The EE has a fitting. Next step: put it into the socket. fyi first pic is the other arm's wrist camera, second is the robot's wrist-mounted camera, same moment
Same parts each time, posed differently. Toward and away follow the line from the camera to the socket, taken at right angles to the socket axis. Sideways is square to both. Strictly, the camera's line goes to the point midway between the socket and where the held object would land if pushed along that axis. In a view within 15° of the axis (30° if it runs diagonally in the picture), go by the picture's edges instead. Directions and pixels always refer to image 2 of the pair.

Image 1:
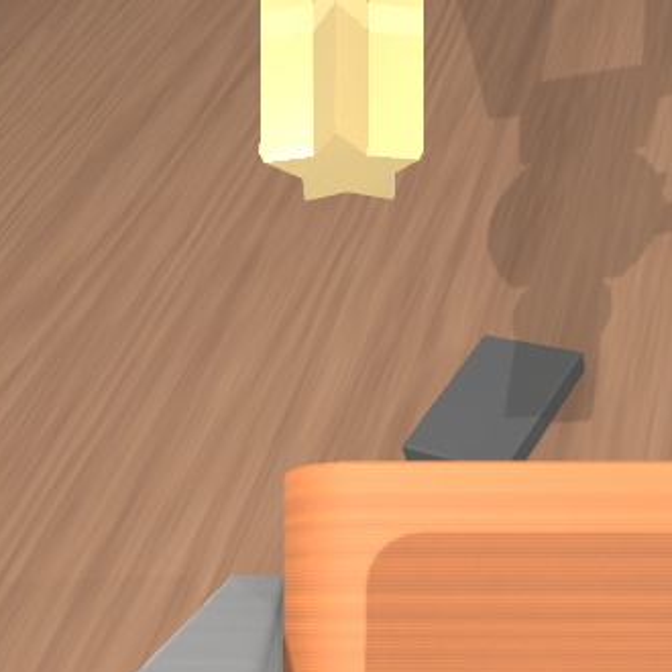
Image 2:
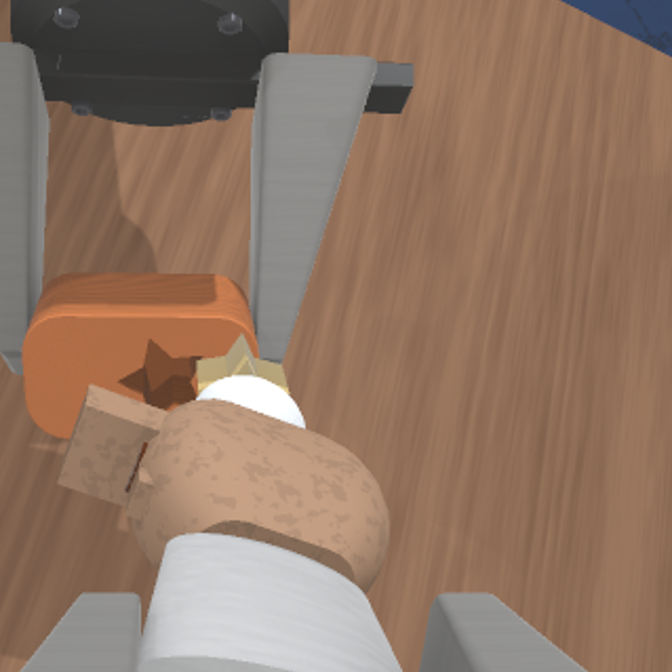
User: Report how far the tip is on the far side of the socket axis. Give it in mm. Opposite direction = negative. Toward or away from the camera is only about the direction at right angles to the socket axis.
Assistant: -11.2
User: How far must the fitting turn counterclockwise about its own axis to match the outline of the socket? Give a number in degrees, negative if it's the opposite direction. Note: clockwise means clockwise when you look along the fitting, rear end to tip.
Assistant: +21
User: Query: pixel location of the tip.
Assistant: (237, 374)
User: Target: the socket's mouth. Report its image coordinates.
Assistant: (164, 382)

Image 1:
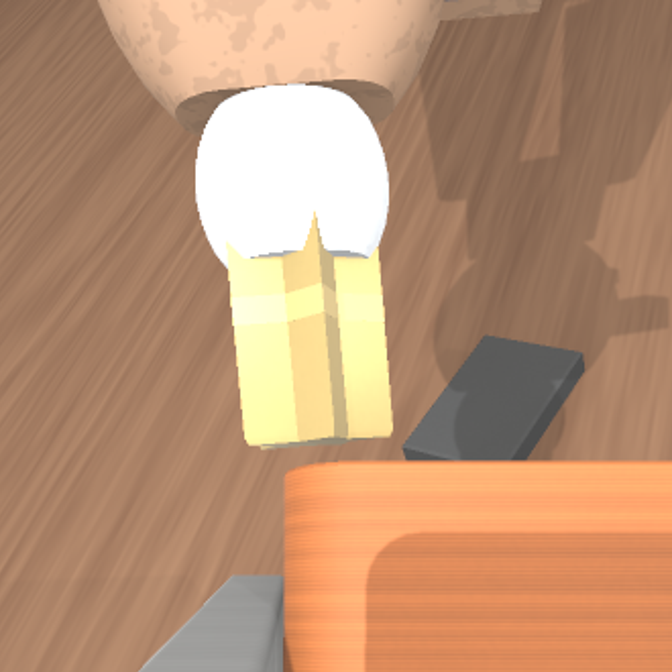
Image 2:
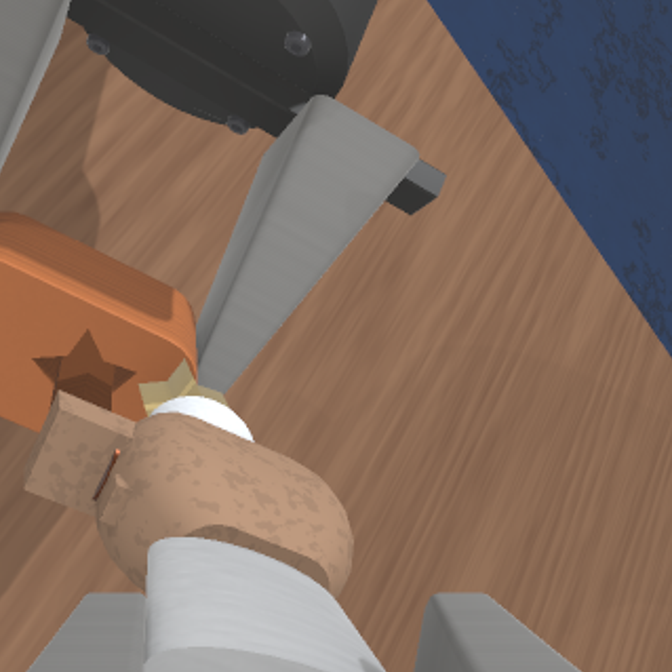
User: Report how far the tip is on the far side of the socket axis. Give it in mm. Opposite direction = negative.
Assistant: +0.1
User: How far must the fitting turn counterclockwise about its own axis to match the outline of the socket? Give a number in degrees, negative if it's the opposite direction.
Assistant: +1
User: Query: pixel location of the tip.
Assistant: (177, 400)
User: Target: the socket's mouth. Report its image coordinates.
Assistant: (83, 381)

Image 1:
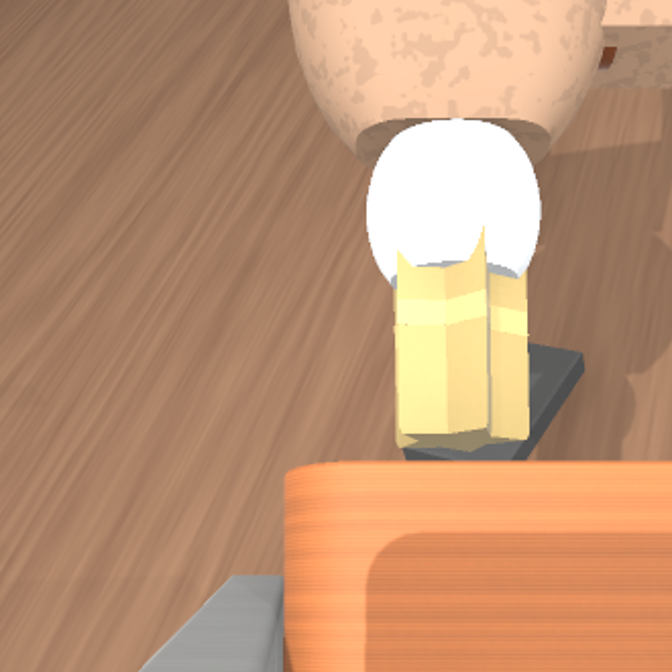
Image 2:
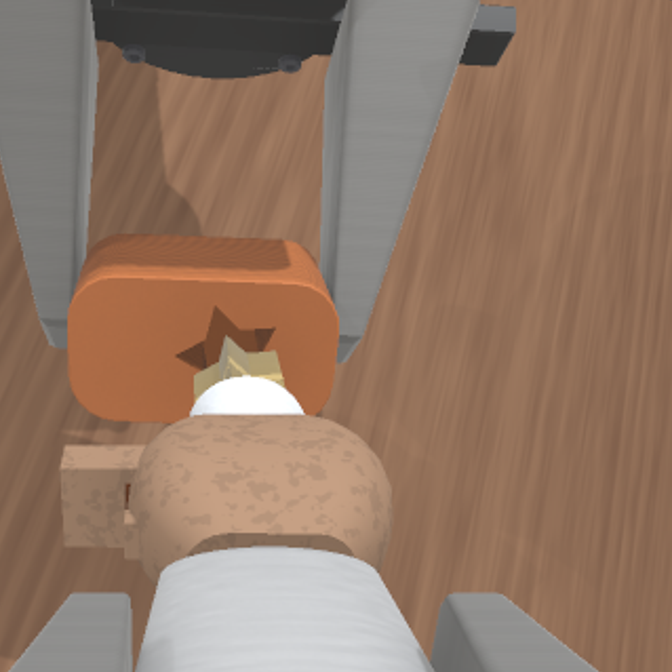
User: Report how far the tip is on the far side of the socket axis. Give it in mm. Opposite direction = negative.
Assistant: +1.6
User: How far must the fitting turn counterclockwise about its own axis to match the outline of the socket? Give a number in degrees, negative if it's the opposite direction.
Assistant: -1
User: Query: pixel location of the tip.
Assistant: (237, 374)
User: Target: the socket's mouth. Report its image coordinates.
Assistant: (229, 357)

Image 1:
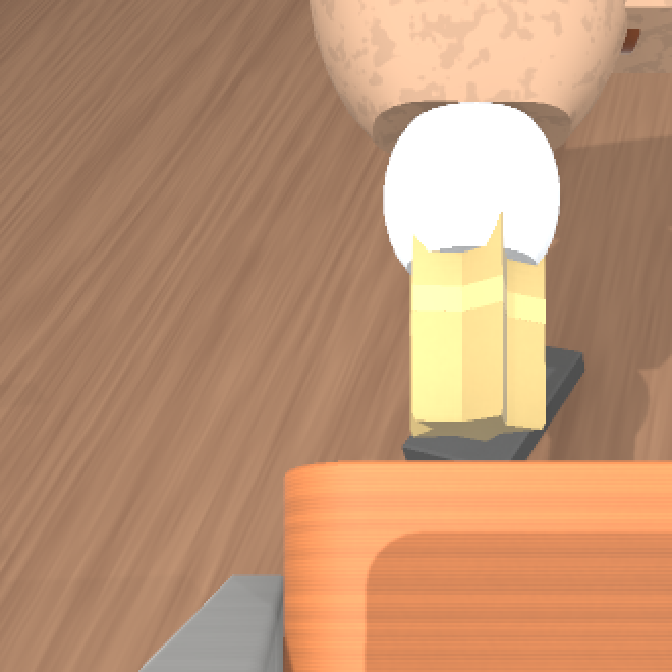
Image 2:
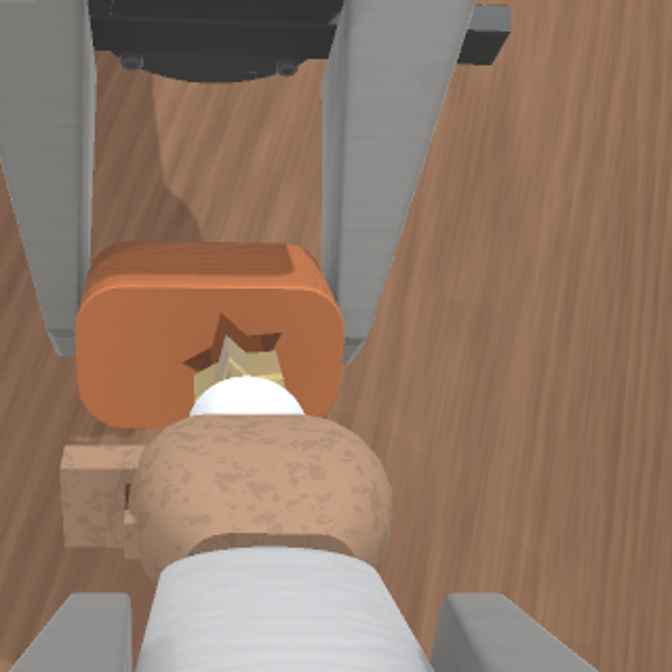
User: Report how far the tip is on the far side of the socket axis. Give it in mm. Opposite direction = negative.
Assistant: 0.0
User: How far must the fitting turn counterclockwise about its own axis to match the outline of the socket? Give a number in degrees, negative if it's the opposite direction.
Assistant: 0
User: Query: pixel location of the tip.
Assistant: (237, 374)
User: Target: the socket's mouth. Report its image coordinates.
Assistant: (236, 363)

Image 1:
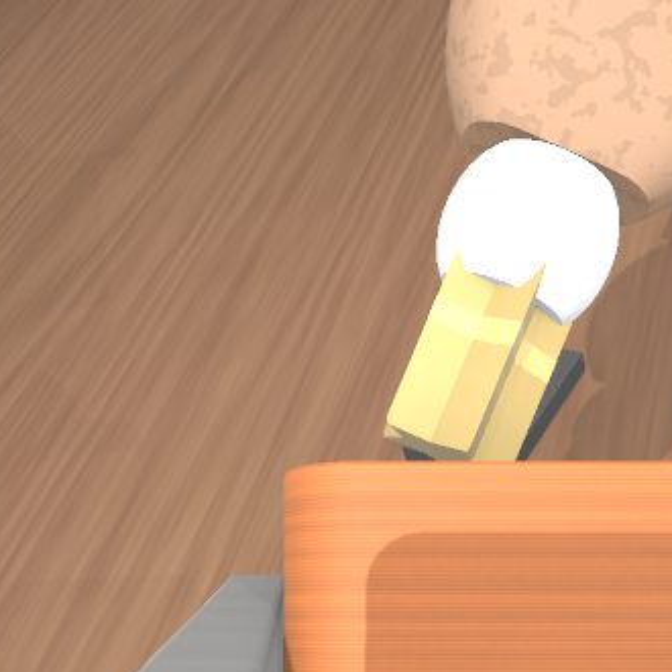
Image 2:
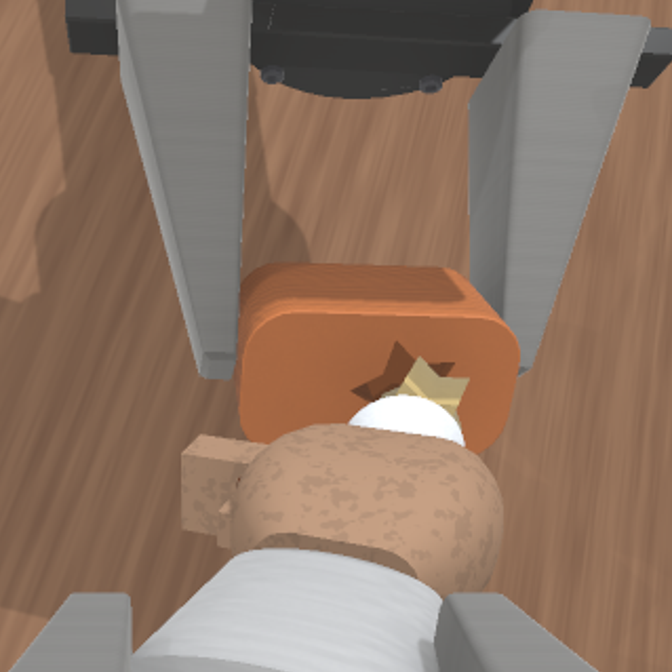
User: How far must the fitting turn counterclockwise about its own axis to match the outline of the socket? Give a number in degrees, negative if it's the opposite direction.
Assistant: -3
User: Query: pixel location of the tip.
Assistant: (429, 398)
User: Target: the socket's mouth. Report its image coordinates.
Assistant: (405, 392)
